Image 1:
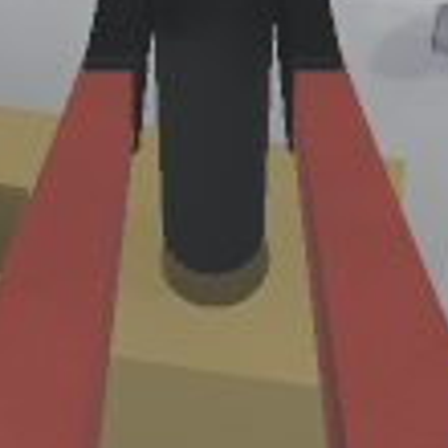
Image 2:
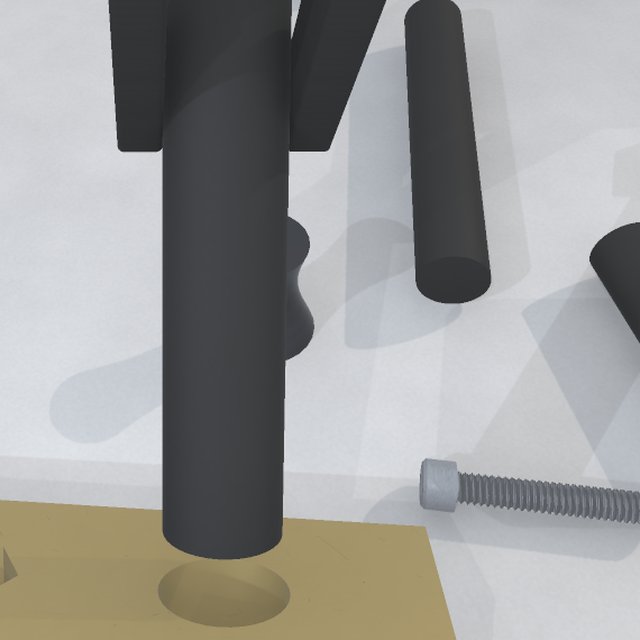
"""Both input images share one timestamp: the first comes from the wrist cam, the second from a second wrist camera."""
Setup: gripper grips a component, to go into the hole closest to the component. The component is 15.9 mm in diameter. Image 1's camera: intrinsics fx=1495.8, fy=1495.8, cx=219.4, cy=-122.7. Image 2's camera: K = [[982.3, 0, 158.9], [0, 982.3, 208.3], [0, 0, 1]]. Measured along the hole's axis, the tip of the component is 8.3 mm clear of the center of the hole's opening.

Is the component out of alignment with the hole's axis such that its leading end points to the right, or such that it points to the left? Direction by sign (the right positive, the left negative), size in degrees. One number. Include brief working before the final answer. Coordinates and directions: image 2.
Leading end at (222, 530)
50 mm back along its center line: (225, 153)
If it were straight, that would be at (225, 153)
The difference has a component of 0.0 px to the right
At about 7.98 px/mm, that's 0.0 / 7.98 = 0.0 mm
Its tail end leans asin(0.0 / 50) = 0° that way
Answer: 0
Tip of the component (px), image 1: (213, 228)
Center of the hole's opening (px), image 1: (214, 257)
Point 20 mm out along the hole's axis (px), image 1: (215, 189)
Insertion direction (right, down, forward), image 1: [0.00, 0.69, 0.72]
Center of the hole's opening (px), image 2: (223, 590)
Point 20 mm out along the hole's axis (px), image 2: (225, 446)
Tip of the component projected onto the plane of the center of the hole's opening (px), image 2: (221, 589)
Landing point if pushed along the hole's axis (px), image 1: (213, 255)
